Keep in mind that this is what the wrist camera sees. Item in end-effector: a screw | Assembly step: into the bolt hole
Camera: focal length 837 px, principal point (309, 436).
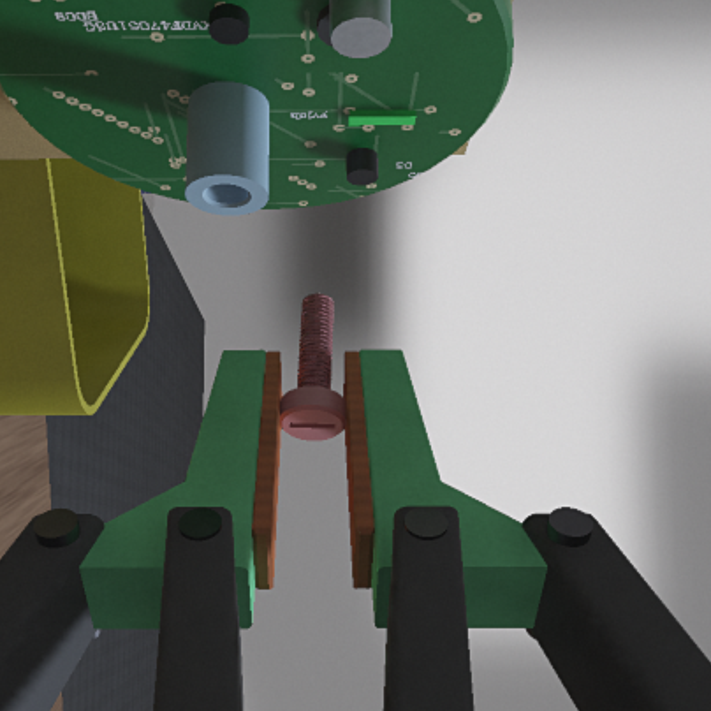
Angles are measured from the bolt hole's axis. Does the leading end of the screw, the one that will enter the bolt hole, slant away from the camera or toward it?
away

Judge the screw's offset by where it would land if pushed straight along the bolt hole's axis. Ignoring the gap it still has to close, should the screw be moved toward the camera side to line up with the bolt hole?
Yes

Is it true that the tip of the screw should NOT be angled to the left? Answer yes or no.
no

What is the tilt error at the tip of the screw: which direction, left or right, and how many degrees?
Right, 3°

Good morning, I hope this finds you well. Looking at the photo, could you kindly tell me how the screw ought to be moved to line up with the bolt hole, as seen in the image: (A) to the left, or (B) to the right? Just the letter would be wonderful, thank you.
A

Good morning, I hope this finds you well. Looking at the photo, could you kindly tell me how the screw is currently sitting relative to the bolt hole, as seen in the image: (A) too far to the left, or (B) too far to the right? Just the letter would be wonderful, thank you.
B

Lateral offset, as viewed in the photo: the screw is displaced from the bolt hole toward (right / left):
Right
